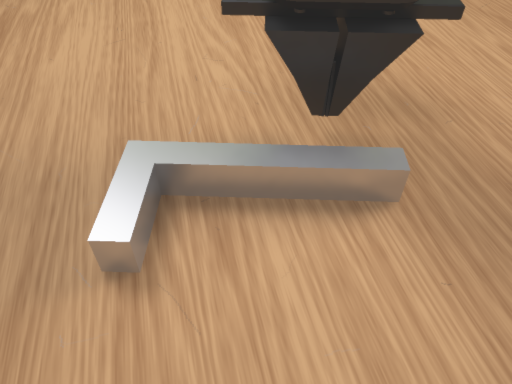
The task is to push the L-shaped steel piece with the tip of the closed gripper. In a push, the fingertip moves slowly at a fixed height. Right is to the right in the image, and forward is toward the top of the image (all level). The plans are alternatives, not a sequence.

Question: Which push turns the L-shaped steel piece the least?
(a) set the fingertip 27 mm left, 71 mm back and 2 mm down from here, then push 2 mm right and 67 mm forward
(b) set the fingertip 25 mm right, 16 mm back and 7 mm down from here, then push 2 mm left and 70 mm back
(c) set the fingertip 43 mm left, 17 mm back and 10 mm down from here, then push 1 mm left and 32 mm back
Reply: (c)

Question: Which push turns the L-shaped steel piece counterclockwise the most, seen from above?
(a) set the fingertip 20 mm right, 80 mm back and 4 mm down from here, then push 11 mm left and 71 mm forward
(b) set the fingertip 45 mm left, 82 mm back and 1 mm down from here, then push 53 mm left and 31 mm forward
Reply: (a)

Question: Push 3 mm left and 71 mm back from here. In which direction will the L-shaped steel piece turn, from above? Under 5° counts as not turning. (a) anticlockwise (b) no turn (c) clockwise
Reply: c

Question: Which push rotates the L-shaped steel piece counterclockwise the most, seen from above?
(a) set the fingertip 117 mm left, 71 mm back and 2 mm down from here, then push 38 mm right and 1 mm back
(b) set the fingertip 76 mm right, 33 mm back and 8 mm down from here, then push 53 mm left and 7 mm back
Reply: (a)

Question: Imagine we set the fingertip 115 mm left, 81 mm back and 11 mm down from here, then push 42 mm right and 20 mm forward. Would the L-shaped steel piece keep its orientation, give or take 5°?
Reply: Yes

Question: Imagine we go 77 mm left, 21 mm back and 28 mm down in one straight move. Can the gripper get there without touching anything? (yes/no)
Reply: no
